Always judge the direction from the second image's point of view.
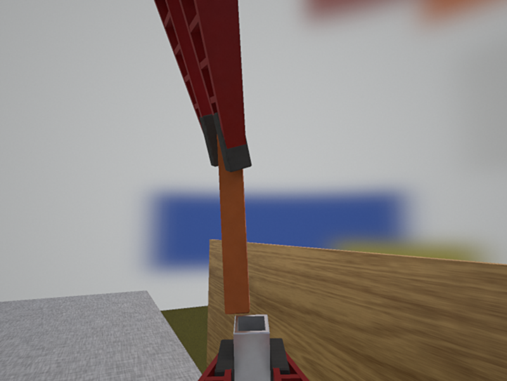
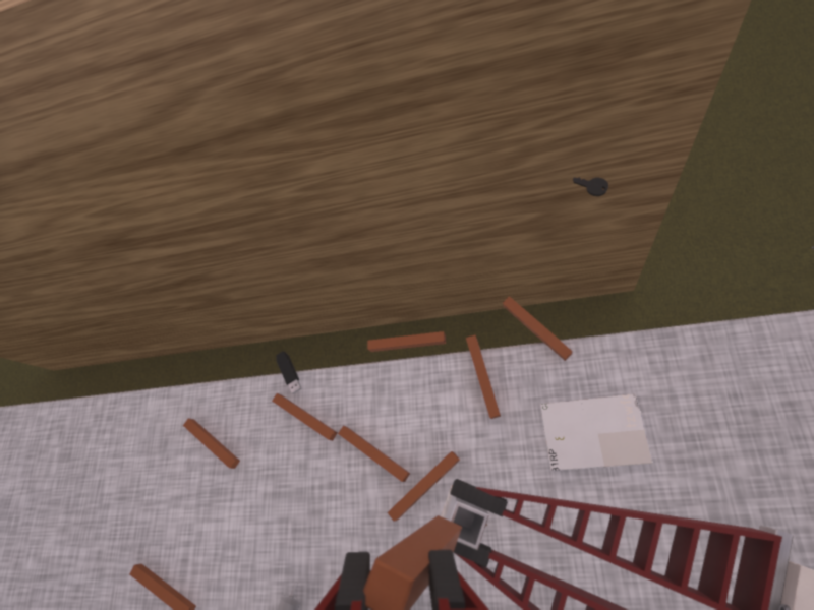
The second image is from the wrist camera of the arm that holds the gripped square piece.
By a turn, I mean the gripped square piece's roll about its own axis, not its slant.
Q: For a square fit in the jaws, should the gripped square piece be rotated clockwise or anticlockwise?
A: Anticlockwise
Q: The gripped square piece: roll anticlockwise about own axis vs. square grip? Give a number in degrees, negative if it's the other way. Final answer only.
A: -24
